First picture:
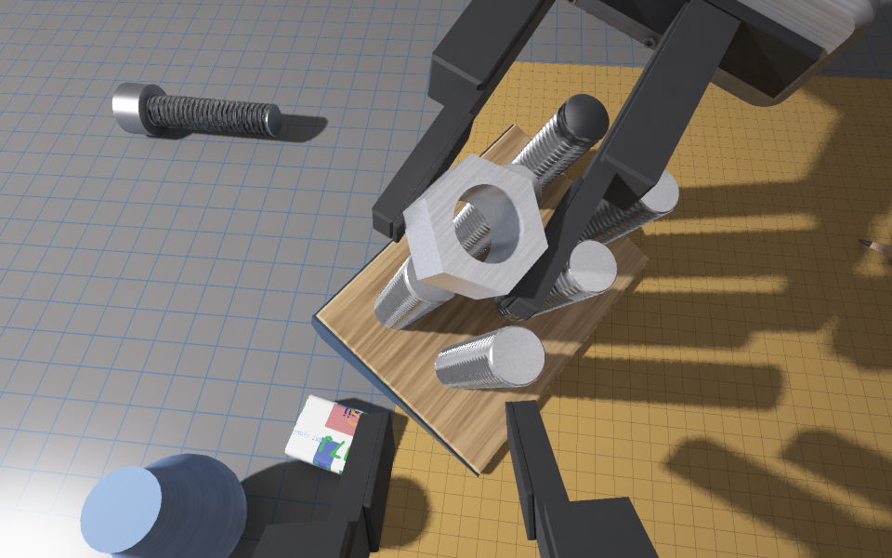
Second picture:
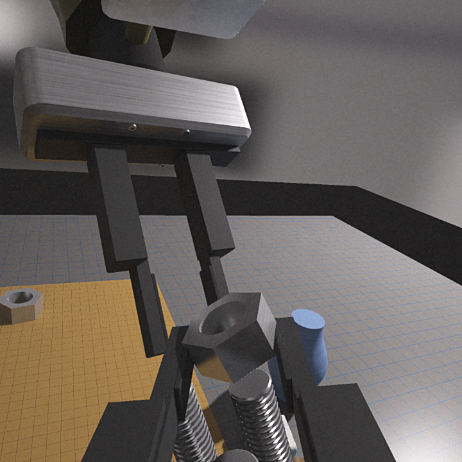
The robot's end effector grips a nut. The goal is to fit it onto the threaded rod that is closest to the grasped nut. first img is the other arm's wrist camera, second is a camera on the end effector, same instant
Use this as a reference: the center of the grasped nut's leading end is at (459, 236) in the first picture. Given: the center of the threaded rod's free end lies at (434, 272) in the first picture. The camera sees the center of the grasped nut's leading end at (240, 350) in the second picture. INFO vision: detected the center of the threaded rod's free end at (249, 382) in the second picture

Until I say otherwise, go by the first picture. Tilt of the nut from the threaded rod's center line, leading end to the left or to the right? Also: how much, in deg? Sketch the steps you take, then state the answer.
Leading end at (459, 236)
10 mm back along its center line: (476, 229)
If it were straight, that would be at (470, 225)
The difference has a component of 6.4 px to the right
At about 3.6 px/mm, that's 6.4 / 3.6 = 1.8 mm
Its tail end leans asin(1.8 / 10) = 10° that way, so its leading end points to the left
So: Left, 10°

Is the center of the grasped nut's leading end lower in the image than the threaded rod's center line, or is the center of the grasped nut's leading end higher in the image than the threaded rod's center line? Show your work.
Leading end at (459, 236), threaded rod at (434, 272)
Gap along the axis ≈ 21.2 mm
Pushed straight on, it lands at (441, 254)
Its miss has a component of 18.3 px toward the top of the picture
Scale that way ≈ 3.05 px/mm
Offset = 18.3 / 3.05 = 6.0 mm
So: Higher

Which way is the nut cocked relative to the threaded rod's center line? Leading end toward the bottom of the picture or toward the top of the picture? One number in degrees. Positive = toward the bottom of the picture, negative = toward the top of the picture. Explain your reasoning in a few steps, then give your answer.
Leading end at (459, 236)
10 mm back along its center line: (476, 229)
If it were straight, that would be at (470, 225)
The difference has a component of 2.8 px toward the bottom of the picture
At about 3.6 px/mm, that's 2.8 / 3.6 = 0.8 mm
Its tail end leans asin(0.8 / 10) = 5° that way, so its leading end points toward the top of the picture
So: -5
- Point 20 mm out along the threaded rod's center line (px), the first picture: (451, 257)
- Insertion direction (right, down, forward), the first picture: [-0.26, 0.21, 0.94]
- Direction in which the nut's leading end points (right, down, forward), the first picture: [-0.42, 0.12, 0.90]
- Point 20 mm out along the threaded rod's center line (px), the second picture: (238, 344)
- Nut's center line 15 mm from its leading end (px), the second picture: (224, 321)
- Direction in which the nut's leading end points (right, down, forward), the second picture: [0.44, 0.85, 0.28]
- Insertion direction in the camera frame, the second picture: [0.26, 0.93, 0.27]
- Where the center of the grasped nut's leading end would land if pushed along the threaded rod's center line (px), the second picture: (253, 392)

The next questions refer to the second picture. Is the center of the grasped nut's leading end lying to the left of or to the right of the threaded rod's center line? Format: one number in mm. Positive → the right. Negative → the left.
0.5

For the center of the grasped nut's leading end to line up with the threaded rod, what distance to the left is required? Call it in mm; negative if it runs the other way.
0.5
